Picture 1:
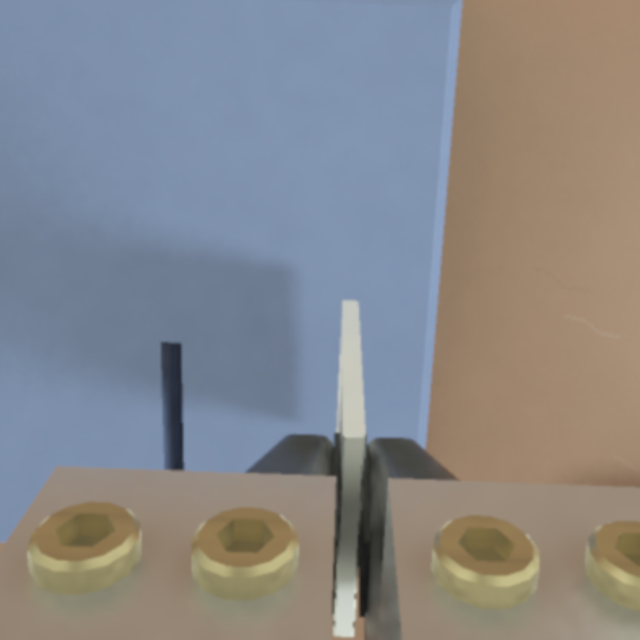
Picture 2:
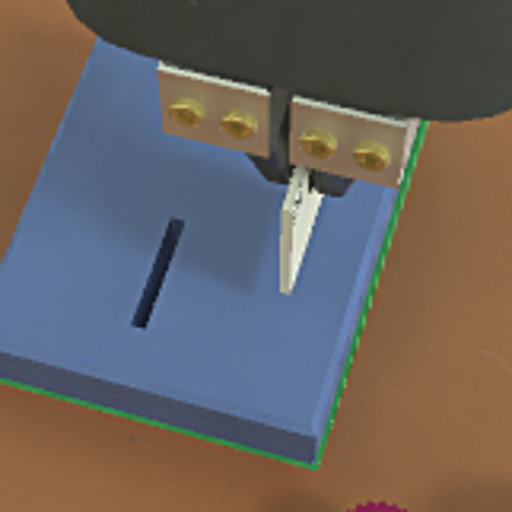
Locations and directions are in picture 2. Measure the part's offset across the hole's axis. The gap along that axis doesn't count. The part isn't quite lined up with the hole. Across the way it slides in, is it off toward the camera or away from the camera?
away
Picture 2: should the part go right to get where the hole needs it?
no
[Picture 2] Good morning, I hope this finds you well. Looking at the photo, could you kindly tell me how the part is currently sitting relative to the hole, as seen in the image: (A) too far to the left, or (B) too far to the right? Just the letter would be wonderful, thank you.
B
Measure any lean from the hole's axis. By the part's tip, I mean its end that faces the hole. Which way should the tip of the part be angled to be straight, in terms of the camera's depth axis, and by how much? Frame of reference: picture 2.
Toward the camera, 3°
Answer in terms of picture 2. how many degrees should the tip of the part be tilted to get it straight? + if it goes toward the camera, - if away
+3°
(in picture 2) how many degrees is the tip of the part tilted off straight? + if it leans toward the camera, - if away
-3°
